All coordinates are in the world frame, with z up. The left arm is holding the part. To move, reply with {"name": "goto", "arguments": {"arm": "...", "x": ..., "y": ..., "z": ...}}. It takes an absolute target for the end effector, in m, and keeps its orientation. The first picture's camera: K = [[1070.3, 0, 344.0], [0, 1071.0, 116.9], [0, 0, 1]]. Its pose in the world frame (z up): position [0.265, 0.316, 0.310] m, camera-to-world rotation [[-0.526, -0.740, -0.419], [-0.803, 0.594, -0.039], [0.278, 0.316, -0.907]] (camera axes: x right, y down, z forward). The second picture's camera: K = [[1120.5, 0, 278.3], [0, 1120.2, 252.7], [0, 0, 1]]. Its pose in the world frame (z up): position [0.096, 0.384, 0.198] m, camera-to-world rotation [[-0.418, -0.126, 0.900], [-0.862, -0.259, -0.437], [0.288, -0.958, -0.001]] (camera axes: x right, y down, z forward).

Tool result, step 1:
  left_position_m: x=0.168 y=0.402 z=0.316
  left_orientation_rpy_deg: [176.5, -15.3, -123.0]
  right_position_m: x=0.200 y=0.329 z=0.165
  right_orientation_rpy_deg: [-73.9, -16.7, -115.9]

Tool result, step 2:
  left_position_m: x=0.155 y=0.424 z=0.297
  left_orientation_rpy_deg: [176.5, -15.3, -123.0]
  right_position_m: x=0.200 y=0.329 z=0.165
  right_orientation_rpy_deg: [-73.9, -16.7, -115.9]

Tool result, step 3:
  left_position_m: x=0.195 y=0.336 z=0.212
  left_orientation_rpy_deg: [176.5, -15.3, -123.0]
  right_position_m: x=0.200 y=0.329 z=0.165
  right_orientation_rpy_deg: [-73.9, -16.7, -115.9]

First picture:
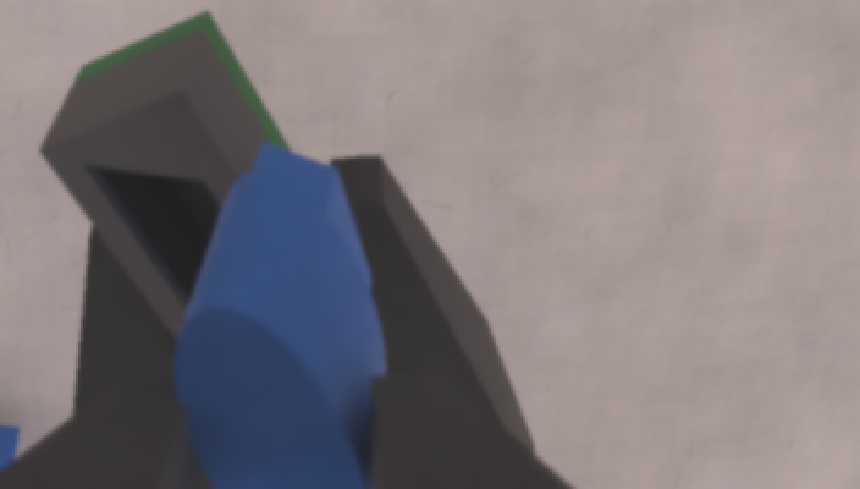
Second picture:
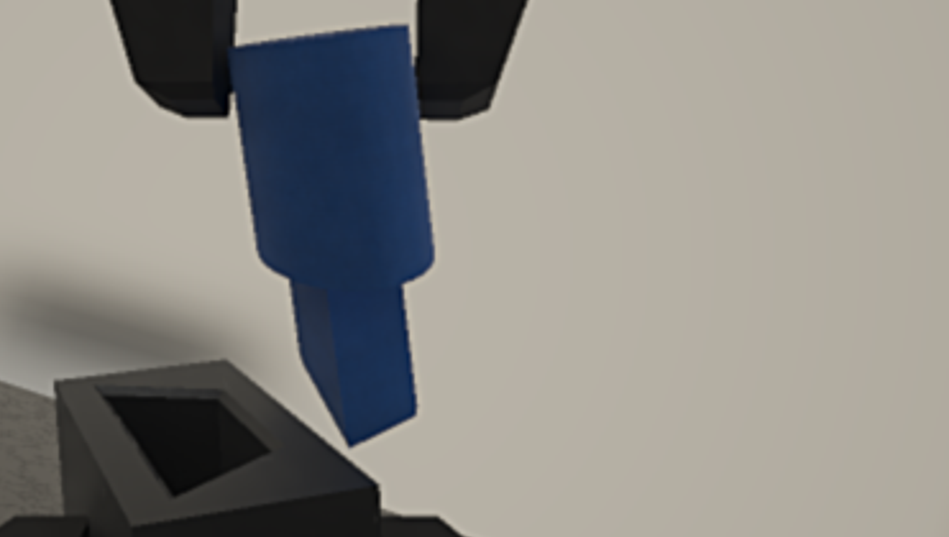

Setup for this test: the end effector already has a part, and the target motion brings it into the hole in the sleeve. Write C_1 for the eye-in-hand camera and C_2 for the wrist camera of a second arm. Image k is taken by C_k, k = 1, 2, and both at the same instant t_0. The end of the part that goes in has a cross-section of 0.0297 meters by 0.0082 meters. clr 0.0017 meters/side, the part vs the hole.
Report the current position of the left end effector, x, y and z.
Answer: x=0.195 y=0.336 z=0.212
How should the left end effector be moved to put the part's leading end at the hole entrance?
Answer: {"name": "goto", "arguments": {"arm": "left", "x": 0.199, "y": 0.352, "z": 0.205}}
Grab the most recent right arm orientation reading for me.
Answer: [-73.9, -16.7, -115.9]
